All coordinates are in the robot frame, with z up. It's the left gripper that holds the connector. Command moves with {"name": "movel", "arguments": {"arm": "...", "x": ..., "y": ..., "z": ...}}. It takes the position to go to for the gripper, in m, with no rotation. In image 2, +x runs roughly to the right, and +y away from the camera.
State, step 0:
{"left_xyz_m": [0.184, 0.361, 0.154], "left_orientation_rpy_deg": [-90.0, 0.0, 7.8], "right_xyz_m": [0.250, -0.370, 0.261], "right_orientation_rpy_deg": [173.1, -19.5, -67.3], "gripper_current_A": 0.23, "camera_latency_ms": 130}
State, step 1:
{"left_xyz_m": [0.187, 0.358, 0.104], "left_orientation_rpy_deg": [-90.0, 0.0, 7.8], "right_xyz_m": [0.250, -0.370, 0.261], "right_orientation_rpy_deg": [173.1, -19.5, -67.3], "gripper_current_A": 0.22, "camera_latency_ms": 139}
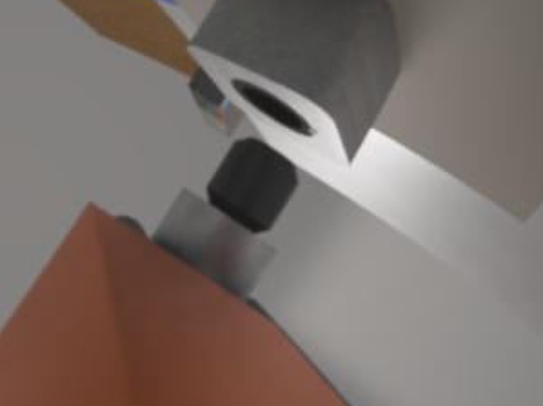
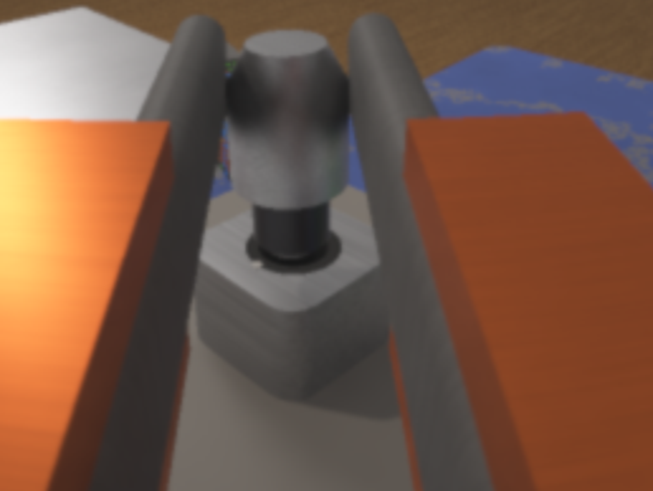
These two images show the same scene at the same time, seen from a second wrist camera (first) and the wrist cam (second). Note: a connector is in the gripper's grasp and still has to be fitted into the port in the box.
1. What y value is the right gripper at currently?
-0.370

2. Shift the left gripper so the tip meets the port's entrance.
{"name": "movel", "arguments": {"arm": "left", "x": 0.186, "y": 0.370, "z": 0.095}}
